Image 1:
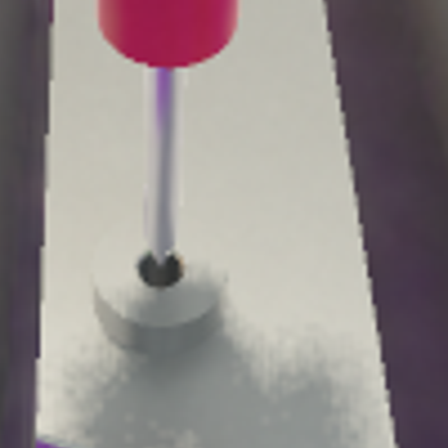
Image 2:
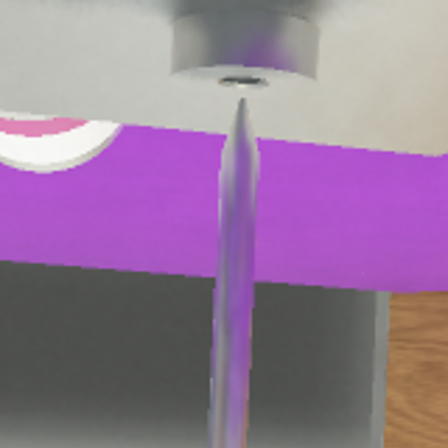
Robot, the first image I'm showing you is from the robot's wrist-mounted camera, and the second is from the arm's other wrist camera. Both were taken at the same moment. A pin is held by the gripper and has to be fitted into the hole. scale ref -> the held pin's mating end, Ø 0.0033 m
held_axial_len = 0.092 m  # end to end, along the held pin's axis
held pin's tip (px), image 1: (160, 264)
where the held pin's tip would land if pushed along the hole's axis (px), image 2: (243, 81)
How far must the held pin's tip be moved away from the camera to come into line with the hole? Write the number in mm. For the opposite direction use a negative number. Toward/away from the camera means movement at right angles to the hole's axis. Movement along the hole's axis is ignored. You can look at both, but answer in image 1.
1
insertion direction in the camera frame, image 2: [0.05, -1.00, 0.03]
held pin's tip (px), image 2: (243, 98)
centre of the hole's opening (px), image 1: (160, 266)
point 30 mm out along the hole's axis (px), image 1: (166, 59)
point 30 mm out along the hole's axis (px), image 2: (227, 431)
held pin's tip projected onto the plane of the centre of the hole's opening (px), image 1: (160, 273)
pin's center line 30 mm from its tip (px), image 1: (166, 55)
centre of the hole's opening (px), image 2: (243, 82)
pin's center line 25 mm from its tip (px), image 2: (229, 390)
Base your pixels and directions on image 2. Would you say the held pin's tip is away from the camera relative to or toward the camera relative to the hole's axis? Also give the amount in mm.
toward, 1 mm
